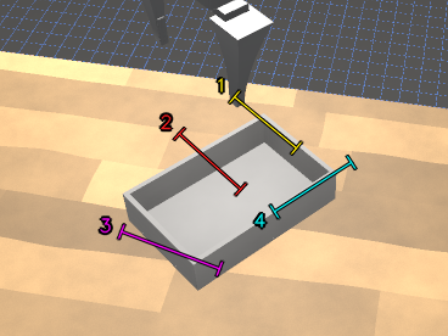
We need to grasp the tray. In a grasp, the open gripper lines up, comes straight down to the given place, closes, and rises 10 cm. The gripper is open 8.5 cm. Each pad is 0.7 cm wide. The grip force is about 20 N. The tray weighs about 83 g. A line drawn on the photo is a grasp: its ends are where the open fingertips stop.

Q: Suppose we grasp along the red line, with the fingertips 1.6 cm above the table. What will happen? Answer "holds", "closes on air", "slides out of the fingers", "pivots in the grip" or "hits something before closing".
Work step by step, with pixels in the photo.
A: Open fingertips: (179, 133) and (240, 189)
Way in: clear.
The fingers overlap it by 1.6 cm from their tips.
Width at the pads: 0.3 cm
Once gripped, the pads press on it head-on.
Weight: about 83 g
Center of mass: (233, 200), 4.5 cm horizontally from the middle of where it's gripped
The pads can hold that.
Answer: holds
